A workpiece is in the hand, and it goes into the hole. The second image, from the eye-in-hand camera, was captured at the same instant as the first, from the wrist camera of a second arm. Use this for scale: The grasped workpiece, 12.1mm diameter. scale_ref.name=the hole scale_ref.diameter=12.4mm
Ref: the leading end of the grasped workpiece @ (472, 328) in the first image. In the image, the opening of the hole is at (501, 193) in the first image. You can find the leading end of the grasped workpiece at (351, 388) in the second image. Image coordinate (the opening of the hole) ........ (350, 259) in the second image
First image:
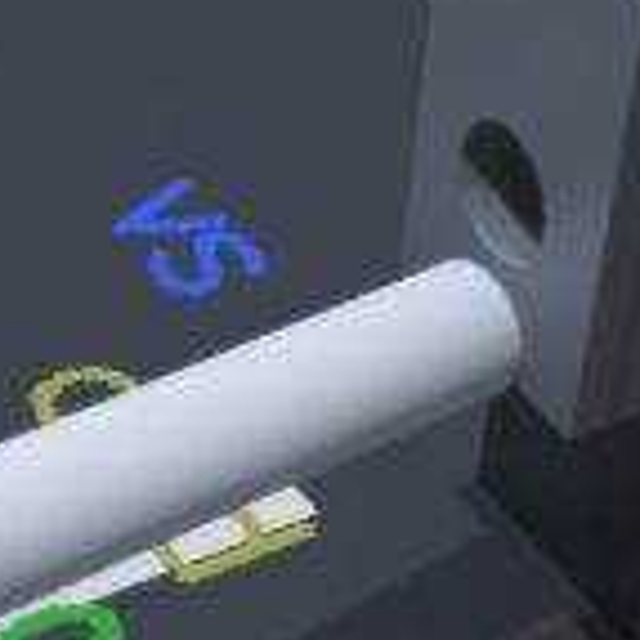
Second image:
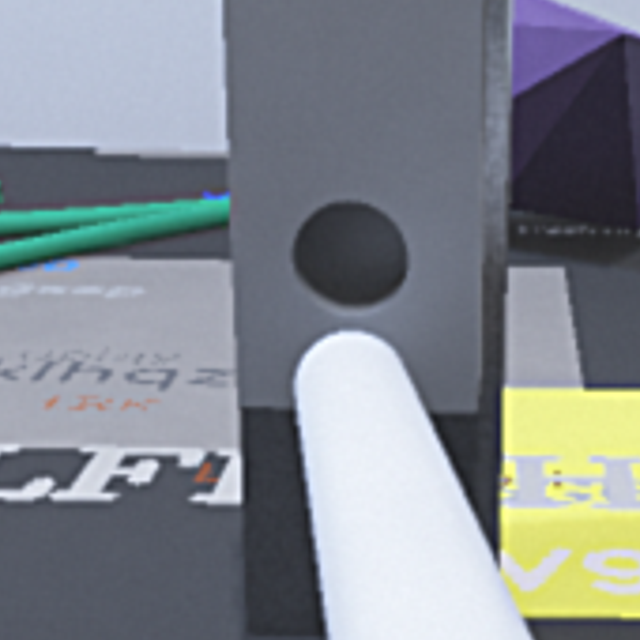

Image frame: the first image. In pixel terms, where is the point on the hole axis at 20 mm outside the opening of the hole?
(298, 258)

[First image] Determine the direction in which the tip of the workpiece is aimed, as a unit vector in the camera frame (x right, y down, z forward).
[0.73, -0.40, 0.55]

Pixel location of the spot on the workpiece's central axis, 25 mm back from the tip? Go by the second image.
(366, 438)

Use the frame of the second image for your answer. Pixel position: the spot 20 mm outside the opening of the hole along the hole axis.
(328, 300)

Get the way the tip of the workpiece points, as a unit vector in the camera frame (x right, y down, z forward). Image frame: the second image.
[-0.15, -0.29, 0.94]

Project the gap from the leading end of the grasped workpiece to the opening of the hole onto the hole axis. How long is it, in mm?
1.2 mm

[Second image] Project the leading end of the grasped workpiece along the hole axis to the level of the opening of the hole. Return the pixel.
(352, 385)

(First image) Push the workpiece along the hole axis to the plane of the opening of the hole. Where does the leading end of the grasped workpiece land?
(483, 324)

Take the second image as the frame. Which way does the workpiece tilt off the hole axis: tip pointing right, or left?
left

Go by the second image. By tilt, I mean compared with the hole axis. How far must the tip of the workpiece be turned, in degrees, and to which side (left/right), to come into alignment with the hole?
9 degrees, right

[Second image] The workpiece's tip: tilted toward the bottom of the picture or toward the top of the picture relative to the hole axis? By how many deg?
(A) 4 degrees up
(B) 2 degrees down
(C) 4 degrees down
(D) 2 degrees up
C

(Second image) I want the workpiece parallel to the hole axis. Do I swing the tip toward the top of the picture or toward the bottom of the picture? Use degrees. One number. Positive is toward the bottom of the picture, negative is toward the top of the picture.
-4

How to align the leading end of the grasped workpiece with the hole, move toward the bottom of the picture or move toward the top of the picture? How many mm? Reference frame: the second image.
13.8 mm up
